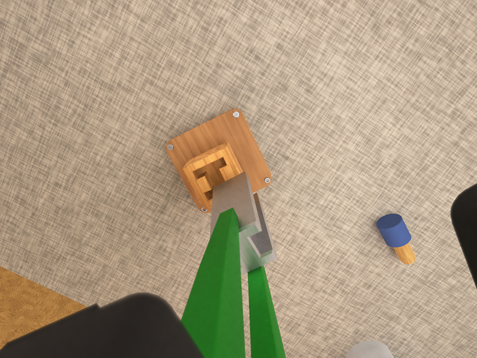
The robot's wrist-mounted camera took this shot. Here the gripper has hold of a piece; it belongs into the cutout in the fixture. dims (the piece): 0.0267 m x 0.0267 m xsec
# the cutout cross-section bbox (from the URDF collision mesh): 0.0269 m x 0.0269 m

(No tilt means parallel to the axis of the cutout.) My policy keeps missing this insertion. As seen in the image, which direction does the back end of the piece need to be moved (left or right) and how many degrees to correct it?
Left, 4 degrees
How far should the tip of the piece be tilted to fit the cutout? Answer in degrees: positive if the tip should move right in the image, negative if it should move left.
+4°
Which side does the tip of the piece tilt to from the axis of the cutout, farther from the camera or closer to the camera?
Closer
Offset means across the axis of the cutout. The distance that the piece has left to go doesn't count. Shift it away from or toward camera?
Toward
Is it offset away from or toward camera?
Away
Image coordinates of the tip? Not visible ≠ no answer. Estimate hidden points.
[237, 193]
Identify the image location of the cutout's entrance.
[215, 179]
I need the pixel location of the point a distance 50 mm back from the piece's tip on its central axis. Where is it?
[241, 228]
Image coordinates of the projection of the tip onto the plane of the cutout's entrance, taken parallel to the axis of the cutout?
[237, 188]
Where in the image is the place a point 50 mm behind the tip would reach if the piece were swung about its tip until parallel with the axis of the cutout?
[237, 219]
